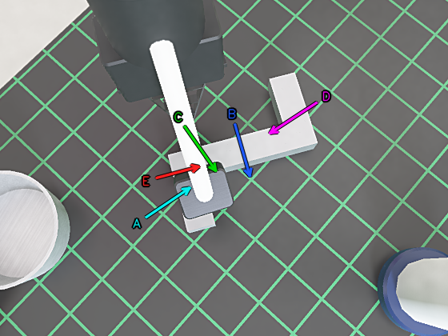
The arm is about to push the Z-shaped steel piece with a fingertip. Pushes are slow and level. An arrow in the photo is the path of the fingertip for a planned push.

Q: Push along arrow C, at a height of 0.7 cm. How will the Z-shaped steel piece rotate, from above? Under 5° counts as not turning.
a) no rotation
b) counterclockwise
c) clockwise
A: b
